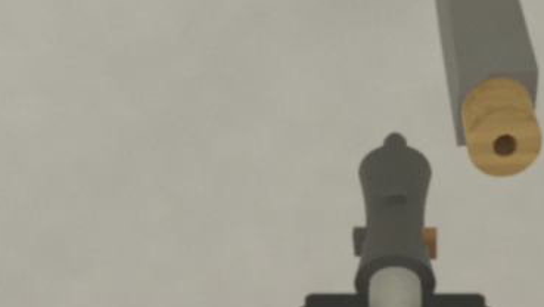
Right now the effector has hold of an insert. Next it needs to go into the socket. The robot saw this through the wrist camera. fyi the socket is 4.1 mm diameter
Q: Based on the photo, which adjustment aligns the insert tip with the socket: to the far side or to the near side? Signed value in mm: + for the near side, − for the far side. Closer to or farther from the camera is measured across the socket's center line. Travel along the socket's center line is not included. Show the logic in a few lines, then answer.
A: Tip at (395, 139), socket at (505, 146)
Gap along the axis ≈ 8.4 mm
Pushed straight in, it lands at (393, 112)
Its miss has a component of 52.8 px to the near side
Scale that way ≈ 5.48 px/mm
Offset = 52.8 / 5.48 = 9.6 mm
Answer: -9.6
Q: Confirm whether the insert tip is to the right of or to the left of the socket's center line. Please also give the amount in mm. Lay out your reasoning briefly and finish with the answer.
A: Tip at (395, 139), socket at (505, 146)
Gap along the axis ≈ 8.4 mm
Pushed straight in, it lands at (393, 112)
Its miss has a component of 105.4 px left
Scale that way ≈ 6.13 px/mm
Offset = 105.4 / 6.13 = 17.2 mm
Answer: left, 17.2 mm
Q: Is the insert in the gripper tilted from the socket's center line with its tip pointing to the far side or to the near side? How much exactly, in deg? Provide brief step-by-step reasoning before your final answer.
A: If it were straight, the insert would be seen about 30° from end-on
It's seen about 38° from end-on
Its back end leans 38 - 30 = 8° to the far side, so its tip points to the near side
Answer: near side, 8 degrees
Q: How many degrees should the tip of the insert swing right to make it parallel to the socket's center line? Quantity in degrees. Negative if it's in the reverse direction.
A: -3
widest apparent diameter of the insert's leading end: 18 px
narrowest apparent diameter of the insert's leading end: 15 px
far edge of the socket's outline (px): (506, 156)
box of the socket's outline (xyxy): [492, 135, 517, 157]
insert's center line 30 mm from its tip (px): (395, 284)
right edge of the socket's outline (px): (517, 144)
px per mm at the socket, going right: 6.1
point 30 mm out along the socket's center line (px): (531, 257)
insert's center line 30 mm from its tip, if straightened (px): (401, 261)
